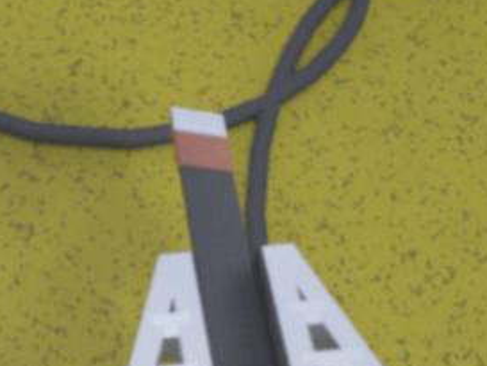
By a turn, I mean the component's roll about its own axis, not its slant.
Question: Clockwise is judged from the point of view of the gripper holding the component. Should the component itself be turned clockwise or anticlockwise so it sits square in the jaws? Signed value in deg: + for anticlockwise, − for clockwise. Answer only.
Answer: 18
